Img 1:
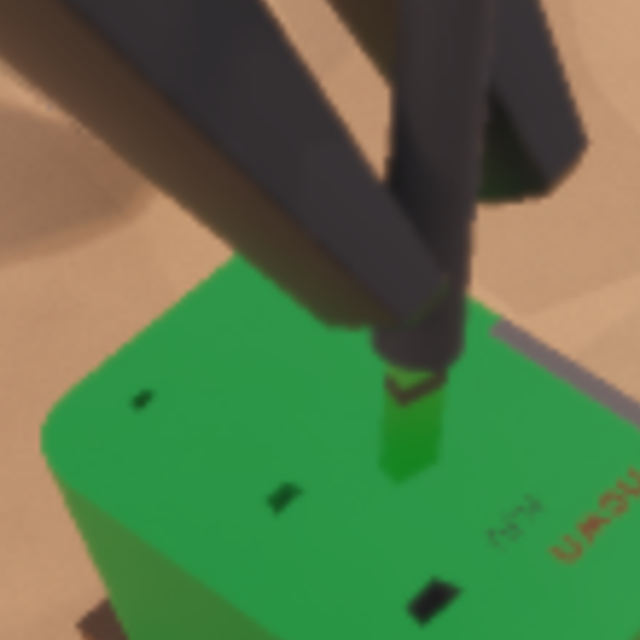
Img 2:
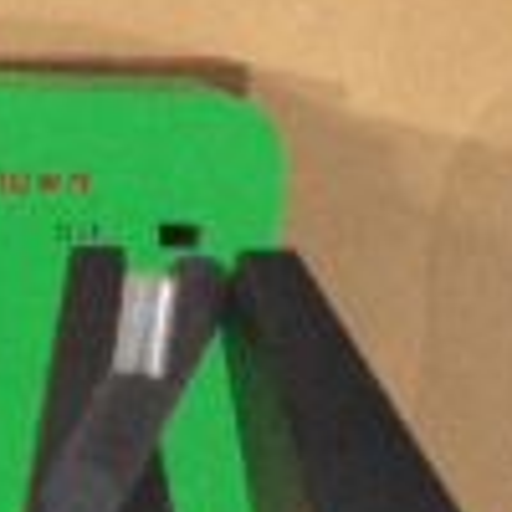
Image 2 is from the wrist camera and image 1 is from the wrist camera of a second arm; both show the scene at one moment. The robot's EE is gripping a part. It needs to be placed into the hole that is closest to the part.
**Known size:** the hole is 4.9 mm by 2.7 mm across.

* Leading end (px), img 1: (406, 467)
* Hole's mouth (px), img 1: (431, 600)
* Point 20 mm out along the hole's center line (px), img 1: (401, 442)
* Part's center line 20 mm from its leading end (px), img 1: (427, 229)
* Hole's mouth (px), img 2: (179, 236)
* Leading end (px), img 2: (208, 268)
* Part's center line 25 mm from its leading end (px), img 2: (178, 322)
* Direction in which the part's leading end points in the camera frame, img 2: [0.31, -0.17, 0.94]
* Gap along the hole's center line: 17 mm
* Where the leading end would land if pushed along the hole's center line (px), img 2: (179, 236)
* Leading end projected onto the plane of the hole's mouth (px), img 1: (431, 600)
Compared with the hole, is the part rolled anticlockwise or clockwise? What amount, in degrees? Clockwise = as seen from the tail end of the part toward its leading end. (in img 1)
Unclear from this view: probably between 9 deg clockwise and 21 deg anticlockwise. I'd look again from closer, or from another side.
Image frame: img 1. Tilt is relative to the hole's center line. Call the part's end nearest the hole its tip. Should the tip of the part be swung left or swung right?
It should be swung right.
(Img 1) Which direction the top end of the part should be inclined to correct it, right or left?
It should be inclined to the left.
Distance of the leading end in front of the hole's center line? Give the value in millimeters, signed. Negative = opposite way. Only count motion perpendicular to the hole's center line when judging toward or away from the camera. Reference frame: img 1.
0
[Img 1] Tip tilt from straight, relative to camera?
9° toward the camera.
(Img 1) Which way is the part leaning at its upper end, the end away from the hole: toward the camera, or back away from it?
Back away from it
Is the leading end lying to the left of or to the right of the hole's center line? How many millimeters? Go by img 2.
0 mm
